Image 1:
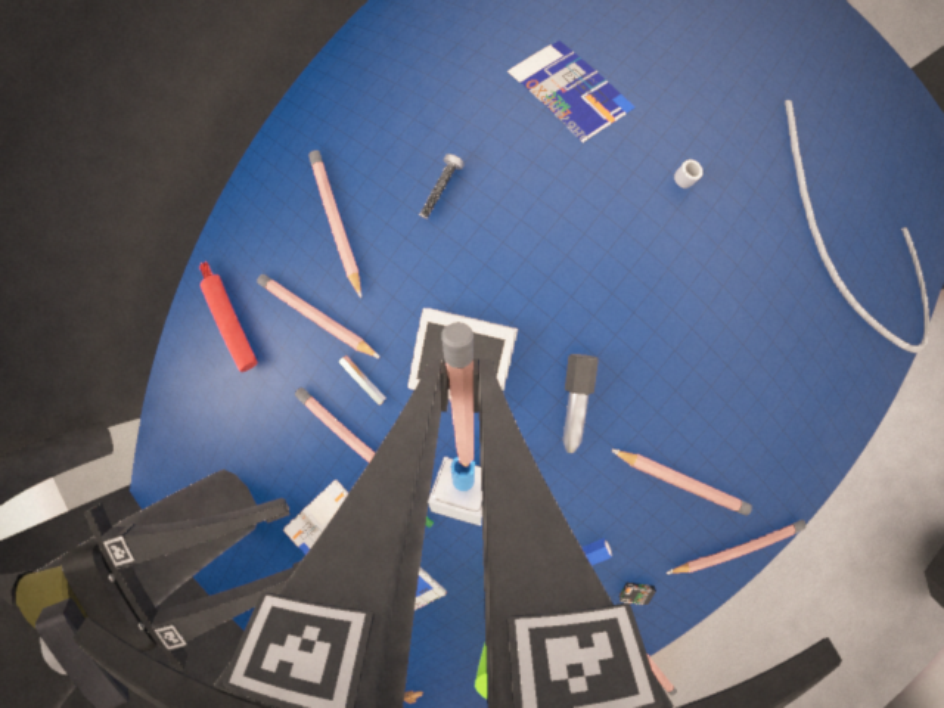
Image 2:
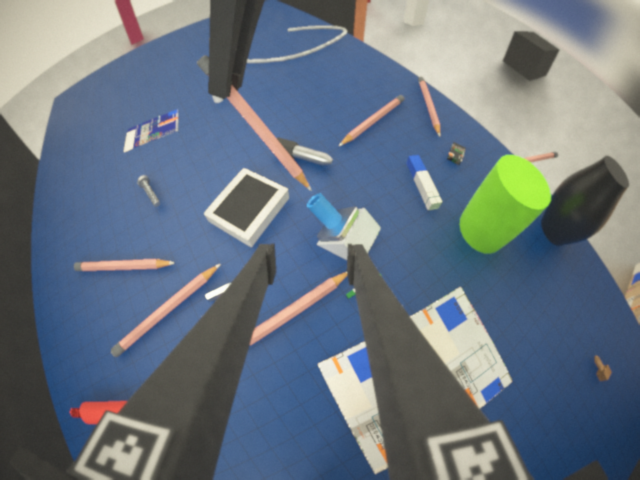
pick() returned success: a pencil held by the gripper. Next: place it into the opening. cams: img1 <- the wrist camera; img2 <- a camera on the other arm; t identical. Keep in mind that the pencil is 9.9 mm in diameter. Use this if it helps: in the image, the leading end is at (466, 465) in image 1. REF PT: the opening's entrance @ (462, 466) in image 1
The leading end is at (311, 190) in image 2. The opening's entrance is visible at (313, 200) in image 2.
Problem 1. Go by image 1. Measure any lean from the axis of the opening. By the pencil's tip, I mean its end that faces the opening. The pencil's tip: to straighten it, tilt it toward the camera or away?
Toward, by 6°.
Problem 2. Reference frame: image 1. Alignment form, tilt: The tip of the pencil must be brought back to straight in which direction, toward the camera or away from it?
The tip must be brought back 6° toward the camera.
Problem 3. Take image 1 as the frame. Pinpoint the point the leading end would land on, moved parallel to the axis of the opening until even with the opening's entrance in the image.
(466, 470)
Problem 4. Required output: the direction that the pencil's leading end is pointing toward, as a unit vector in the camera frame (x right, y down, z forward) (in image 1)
[0.01, 0.56, 0.83]
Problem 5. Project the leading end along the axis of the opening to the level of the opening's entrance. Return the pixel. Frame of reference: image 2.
(317, 197)
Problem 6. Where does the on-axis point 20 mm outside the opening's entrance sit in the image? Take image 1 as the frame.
(461, 454)
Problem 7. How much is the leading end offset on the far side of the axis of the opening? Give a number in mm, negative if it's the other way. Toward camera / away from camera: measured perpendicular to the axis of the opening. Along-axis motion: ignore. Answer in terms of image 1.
-3.1
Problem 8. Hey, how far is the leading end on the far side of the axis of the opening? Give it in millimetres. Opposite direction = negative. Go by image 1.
-3.1
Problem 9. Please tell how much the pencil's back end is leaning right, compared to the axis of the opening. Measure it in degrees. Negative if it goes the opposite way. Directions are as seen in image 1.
-1
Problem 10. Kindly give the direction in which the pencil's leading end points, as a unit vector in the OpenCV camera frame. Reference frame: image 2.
[0.57, 0.65, 0.51]
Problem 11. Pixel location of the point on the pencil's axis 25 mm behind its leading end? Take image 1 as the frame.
(465, 453)
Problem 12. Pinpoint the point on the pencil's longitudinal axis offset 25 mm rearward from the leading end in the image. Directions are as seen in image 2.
(293, 168)
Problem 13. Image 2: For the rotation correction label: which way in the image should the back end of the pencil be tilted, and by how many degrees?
Left, 4°
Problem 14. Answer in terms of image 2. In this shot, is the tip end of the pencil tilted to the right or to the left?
It's tilted to the left.
